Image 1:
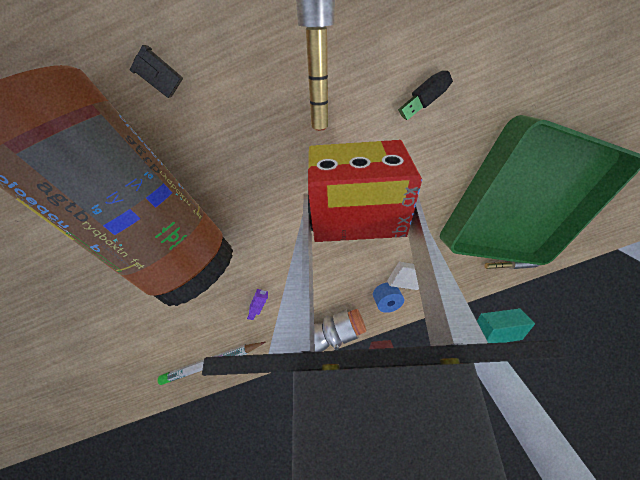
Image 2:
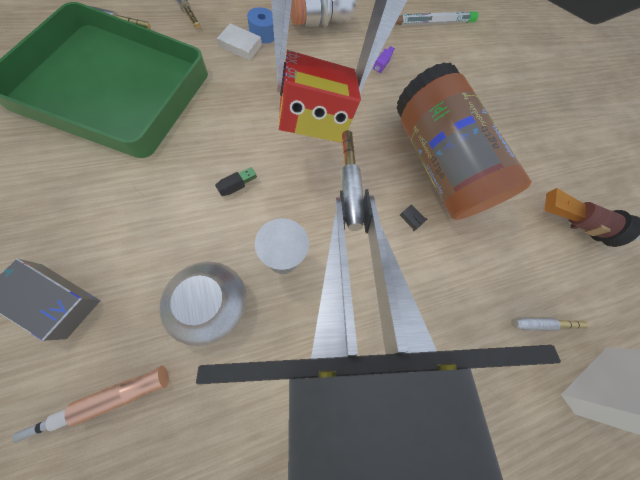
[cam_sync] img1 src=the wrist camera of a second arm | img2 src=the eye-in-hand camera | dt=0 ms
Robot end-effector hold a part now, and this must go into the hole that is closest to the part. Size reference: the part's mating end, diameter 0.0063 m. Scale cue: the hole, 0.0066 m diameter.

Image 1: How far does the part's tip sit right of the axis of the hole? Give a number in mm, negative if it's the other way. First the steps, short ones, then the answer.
Tip at (319, 128), hole at (327, 164)
Gap along the axis ≈ 16.1 mm
Pushed straight in, it lands at (322, 166)
Its miss has a component of 4.9 px left
Scale that way ≈ 2.35 px/mm
Offset = 4.9 / 2.35 = 2.1 mm
Answer: -2.1

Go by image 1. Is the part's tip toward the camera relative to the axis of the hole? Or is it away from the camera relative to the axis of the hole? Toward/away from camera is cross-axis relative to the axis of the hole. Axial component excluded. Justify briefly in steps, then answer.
Image 1: tip at (319, 128), hole at (327, 164)
Image 2: tip at (347, 133), hole at (340, 117)
Let g be the gap along the axis, d the offset away from image 1's camera, and s the offset to the right in image 1
s ≈ -2.1 mm
In image 1 it looks 13.2 mm out along the axis: 0.87 g + 0.5 d + 0.01 s = 13.2
In image 2 it looks 2.5 mm across the axis (right is positive): -0.44 d - 0.9 s = 2.5
Solving: g = 16.0 mm, d = -1.4 mm
Answer: toward
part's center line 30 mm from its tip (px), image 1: (316, 24)
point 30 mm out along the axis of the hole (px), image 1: (323, 85)
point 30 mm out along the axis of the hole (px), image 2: (345, 151)
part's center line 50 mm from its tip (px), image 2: (353, 201)
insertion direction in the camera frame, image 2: [-0.05, -0.88, 0.47]
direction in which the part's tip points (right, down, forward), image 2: [-0.02, -0.88, 0.47]
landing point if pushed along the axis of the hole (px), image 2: (344, 116)

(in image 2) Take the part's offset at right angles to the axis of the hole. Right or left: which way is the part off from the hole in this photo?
It's off to the right.

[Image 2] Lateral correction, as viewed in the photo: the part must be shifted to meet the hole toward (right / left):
Left
